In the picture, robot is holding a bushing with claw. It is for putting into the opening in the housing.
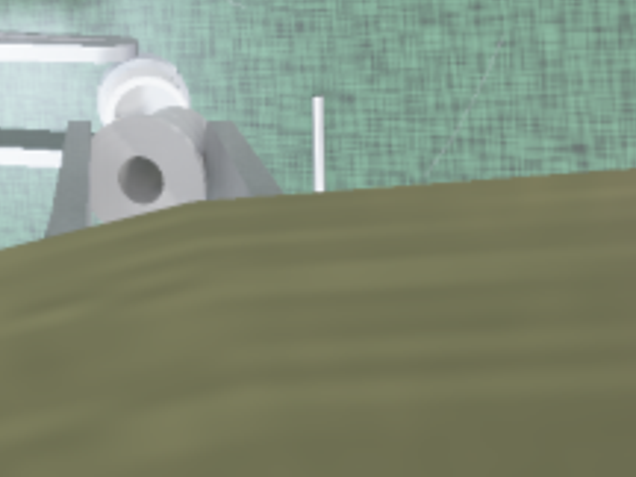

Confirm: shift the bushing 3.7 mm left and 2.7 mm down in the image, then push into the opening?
No. Tilt the bushing's rear end 21° right, pivoting on its leading end. Then make that move, and slide it straight in.

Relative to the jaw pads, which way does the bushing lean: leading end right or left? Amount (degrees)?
21° right
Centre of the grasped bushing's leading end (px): (178, 146)
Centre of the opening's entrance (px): (147, 118)
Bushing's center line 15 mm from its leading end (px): (153, 168)
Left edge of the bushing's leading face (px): (138, 142)

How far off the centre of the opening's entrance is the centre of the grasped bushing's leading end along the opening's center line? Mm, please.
Can't tell exactly when looking along the axis: probably 21 to 41 mm. A look from the side would help.
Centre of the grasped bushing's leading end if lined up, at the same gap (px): (157, 160)
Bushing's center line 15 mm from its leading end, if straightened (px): (187, 173)
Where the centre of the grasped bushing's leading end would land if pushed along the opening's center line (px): (164, 106)
